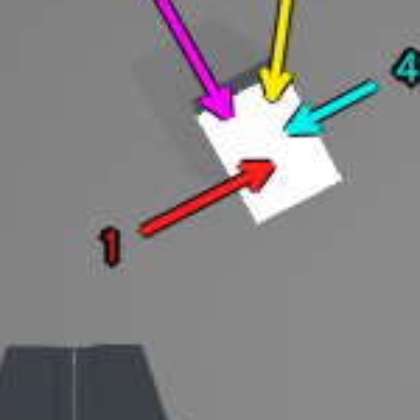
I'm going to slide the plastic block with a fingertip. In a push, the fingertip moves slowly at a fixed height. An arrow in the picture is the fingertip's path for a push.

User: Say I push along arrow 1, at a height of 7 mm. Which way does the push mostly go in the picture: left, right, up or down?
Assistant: right

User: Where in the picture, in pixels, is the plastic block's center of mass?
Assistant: (266, 139)

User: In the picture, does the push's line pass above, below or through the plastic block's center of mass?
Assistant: Below it

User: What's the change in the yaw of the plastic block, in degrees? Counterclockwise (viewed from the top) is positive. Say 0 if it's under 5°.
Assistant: 50
